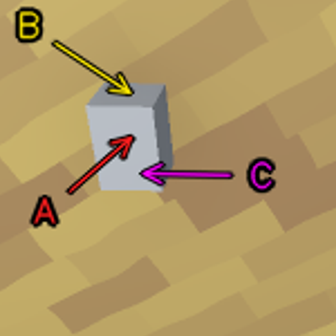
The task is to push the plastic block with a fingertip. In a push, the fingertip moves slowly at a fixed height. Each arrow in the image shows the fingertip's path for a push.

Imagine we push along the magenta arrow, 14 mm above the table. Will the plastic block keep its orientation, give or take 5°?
No.
